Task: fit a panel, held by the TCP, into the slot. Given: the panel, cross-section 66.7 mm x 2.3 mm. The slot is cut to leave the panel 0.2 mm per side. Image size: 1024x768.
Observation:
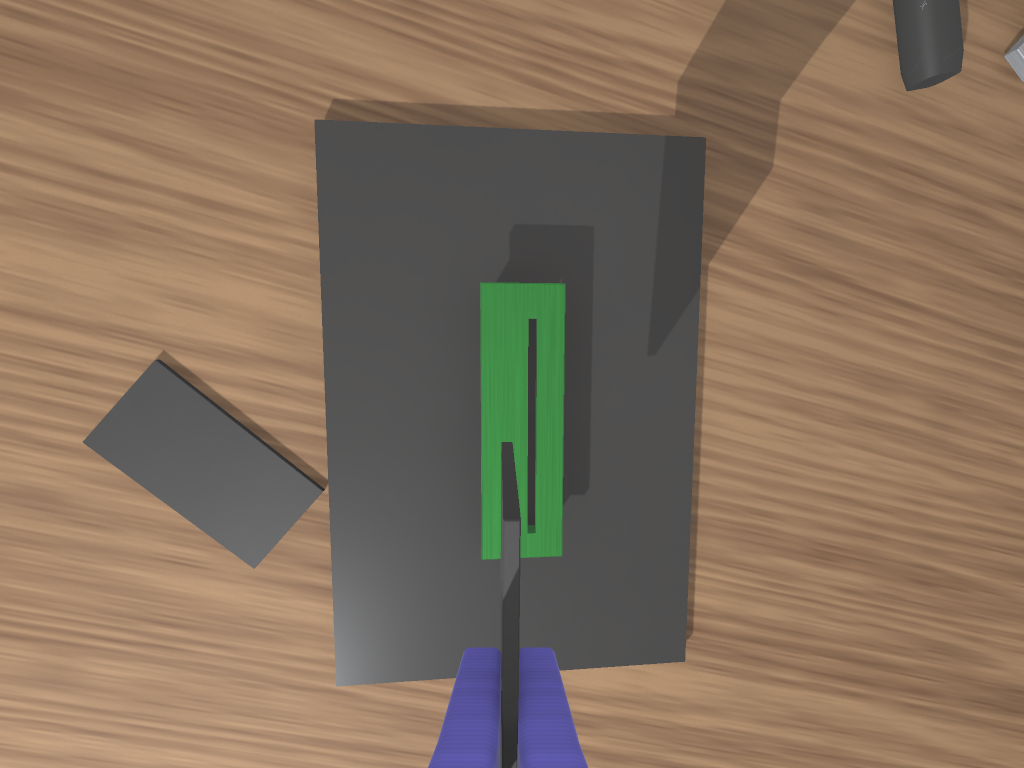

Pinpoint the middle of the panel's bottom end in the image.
[505, 593]

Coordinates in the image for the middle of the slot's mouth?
[532, 428]

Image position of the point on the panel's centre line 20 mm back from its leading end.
[507, 663]

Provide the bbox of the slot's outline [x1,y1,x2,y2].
[527, 319, 537, 532]

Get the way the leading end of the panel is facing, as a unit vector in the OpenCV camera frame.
[-0.03, -0.16, 0.99]

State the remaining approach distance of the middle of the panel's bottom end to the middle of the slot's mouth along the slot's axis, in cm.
Unclear from nearly end-on: roughly 3.80 to 5.30 cm. A side view would help.

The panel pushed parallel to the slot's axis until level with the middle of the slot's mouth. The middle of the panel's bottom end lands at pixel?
[492, 512]

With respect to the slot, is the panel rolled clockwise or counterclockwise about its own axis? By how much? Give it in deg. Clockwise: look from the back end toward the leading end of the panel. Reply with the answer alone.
0.2° clockwise

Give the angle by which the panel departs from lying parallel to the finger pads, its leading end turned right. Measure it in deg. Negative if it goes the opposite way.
-1.7

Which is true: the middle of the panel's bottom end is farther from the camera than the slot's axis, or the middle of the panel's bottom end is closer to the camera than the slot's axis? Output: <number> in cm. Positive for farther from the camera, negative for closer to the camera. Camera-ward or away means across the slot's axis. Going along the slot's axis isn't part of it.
2.07

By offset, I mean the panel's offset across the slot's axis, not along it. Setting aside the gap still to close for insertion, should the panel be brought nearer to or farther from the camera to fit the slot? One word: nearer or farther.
nearer

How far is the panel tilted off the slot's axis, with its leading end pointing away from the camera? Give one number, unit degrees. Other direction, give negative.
-2.1

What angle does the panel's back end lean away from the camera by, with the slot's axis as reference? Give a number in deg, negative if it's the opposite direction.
2.1

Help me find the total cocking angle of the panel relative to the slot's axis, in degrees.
5.4
